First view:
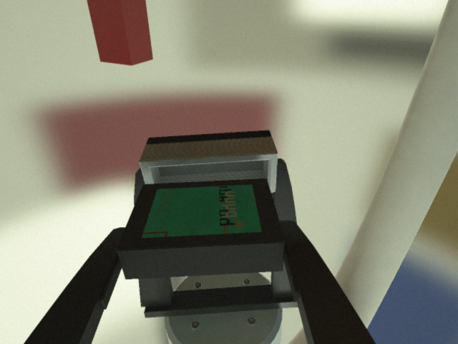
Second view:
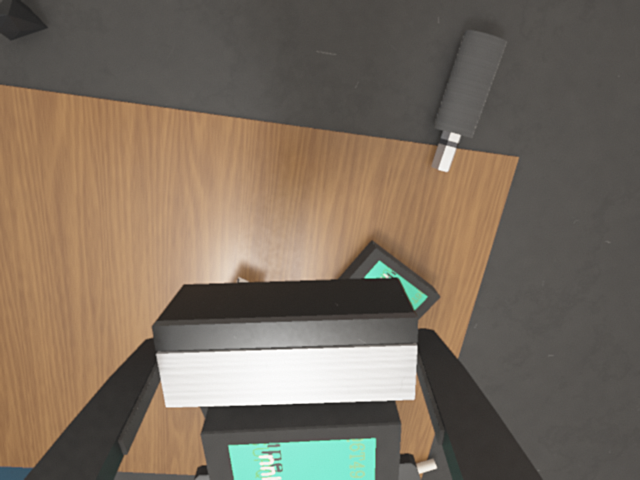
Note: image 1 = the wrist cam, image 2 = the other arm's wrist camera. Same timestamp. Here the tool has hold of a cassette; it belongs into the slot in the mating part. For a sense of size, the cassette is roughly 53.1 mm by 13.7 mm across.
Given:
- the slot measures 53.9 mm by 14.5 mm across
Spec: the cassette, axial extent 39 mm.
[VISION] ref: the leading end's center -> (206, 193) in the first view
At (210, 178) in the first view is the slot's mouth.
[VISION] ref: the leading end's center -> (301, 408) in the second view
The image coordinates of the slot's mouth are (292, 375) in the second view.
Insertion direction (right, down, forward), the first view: [-0.05, -0.57, 0.82]
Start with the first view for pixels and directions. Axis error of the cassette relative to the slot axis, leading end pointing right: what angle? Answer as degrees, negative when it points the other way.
1
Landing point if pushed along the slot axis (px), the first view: (206, 181)
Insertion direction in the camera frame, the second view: [-0.03, -0.95, -0.31]
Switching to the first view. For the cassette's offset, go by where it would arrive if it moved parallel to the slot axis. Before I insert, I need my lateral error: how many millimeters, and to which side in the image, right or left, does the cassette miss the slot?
1.8 mm, left
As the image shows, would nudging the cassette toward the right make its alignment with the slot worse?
No
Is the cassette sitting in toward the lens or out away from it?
out
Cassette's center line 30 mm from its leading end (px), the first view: (203, 241)
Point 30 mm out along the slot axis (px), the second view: (298, 460)
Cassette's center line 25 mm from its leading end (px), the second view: (306, 470)
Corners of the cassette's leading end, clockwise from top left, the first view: (144, 184), (265, 178), (264, 202), (149, 208)
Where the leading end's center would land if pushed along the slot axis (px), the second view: (299, 379)
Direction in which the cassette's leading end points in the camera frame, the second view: [-0.04, -0.92, -0.39]
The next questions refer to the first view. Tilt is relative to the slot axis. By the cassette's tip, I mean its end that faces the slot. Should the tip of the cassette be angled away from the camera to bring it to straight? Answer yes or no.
no
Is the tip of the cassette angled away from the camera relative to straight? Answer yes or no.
yes
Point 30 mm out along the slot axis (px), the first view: (210, 224)
